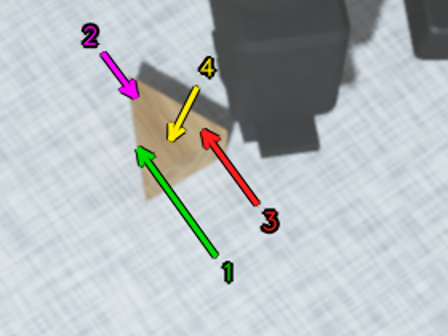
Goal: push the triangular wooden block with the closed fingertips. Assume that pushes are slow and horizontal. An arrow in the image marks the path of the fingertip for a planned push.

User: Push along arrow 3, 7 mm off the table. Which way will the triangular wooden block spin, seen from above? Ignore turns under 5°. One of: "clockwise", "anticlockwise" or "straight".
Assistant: anticlockwise
